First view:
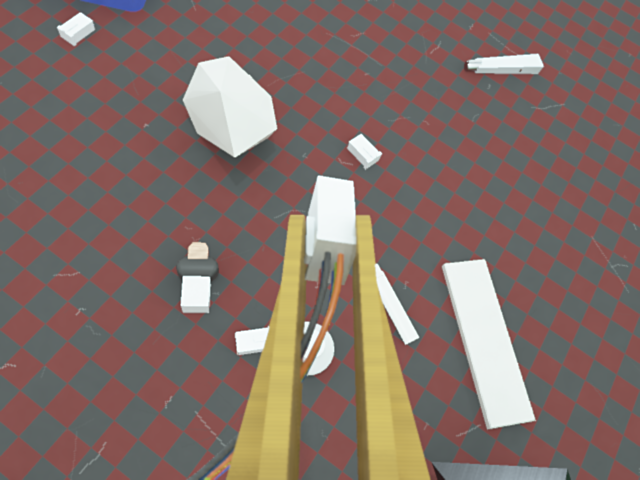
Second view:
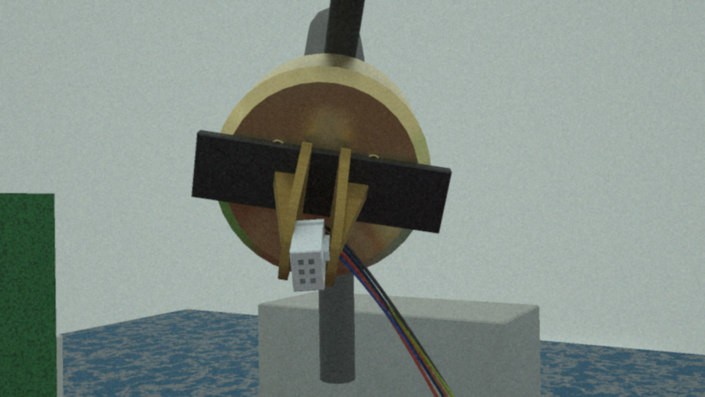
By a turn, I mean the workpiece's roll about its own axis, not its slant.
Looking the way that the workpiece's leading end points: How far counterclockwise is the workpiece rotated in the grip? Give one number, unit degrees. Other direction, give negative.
-12

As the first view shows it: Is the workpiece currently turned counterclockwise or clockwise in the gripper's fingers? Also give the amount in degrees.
Clockwise, 12°

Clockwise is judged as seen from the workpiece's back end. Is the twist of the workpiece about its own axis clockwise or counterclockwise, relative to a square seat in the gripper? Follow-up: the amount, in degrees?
Clockwise, 12°
